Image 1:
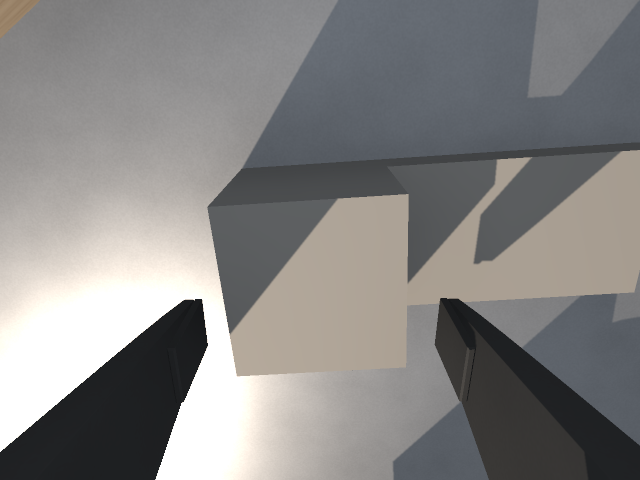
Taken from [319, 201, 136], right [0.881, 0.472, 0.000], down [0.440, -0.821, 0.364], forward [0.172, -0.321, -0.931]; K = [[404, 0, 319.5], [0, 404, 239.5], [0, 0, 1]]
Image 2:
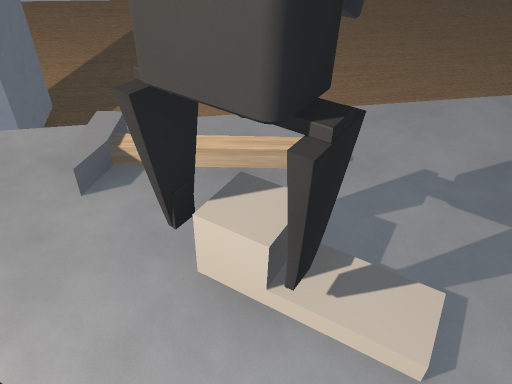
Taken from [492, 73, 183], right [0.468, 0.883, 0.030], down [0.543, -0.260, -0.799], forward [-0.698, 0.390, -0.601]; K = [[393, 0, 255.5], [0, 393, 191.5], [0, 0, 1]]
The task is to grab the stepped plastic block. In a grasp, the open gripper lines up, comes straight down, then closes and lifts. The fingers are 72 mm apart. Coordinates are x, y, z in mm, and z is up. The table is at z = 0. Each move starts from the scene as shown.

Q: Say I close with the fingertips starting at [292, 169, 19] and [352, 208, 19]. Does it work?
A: No

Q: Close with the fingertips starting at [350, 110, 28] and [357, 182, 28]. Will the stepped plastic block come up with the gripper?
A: No
